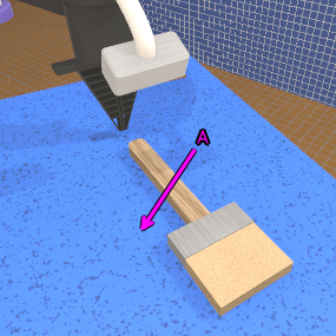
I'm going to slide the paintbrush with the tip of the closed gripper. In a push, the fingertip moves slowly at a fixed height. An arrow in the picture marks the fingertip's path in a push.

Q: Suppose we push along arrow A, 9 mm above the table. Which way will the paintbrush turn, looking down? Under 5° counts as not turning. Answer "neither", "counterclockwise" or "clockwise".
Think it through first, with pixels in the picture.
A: The push goes from (194, 150) to (142, 227).
In the picture, it goes mostly down.
The center of mass is at (202, 223).
The push's line passes left of the center of mass.
Pushing down, left of the center of mass, turns it counterclockwise.
Answer: counterclockwise
